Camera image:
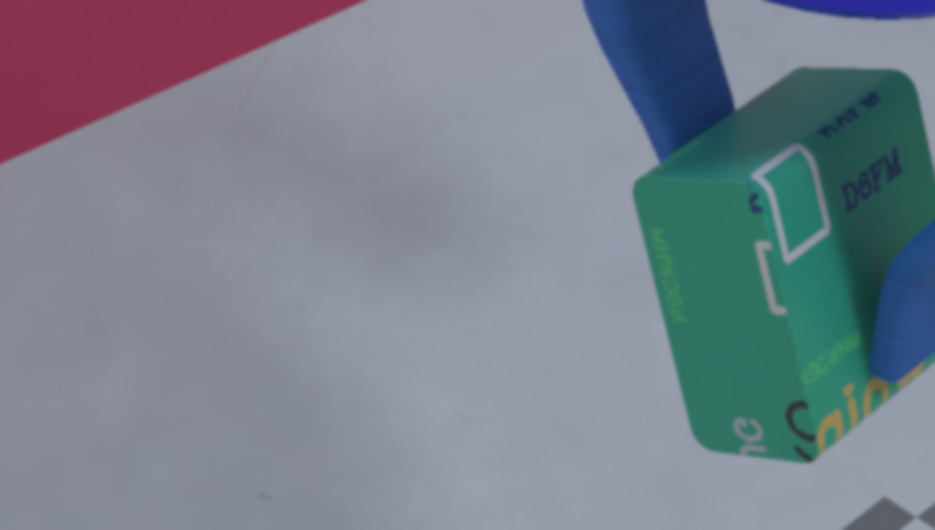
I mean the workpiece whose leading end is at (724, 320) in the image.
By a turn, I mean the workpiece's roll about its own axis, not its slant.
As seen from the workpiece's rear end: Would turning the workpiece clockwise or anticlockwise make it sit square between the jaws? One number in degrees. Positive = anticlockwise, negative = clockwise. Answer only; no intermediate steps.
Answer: 22

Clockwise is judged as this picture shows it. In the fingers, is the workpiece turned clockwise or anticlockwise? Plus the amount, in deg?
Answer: anticlockwise, 22°

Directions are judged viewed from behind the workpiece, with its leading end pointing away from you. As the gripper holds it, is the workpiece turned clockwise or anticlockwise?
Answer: clockwise
